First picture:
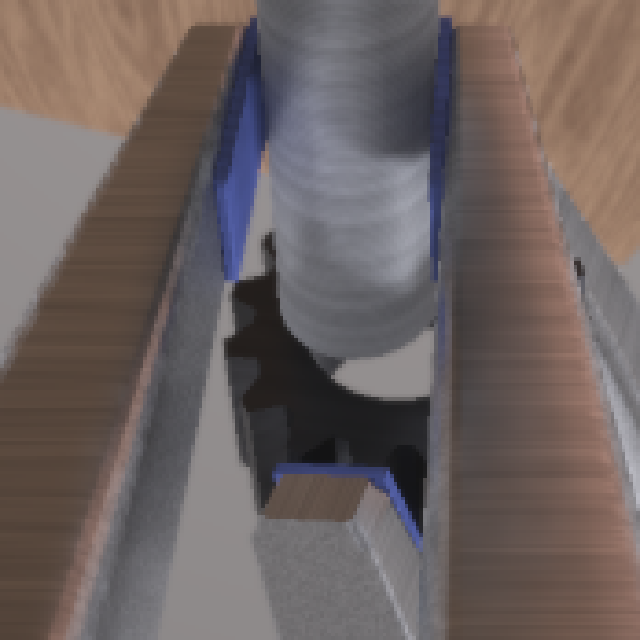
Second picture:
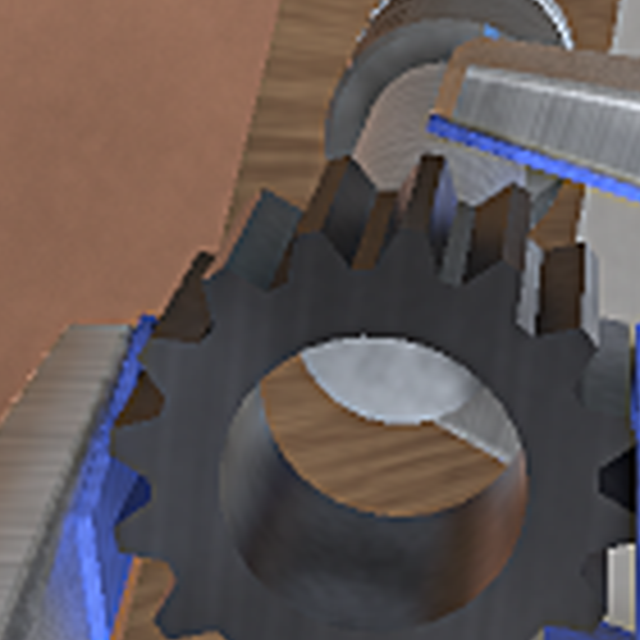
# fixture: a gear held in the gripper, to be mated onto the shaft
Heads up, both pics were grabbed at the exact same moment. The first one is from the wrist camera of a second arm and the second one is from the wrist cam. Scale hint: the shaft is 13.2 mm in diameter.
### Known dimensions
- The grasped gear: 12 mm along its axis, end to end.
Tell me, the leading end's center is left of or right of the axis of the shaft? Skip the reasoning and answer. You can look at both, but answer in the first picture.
right
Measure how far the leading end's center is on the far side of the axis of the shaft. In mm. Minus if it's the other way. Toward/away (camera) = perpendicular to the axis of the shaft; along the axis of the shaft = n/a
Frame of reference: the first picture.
-1.4
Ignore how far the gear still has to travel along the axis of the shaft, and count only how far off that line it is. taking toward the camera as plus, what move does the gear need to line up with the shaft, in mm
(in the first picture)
-1.4 mm
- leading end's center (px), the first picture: [407, 305]
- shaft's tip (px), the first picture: [361, 288]
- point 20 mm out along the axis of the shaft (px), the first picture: [369, 461]
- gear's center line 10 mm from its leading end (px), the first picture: [415, 394]
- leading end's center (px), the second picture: [398, 384]
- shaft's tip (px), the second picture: [401, 317]
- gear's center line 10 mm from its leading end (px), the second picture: [378, 465]
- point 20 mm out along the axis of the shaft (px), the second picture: [363, 467]
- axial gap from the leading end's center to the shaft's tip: 0.7 mm
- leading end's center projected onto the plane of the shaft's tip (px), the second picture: [399, 379]
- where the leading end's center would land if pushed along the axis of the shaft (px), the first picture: [407, 299]
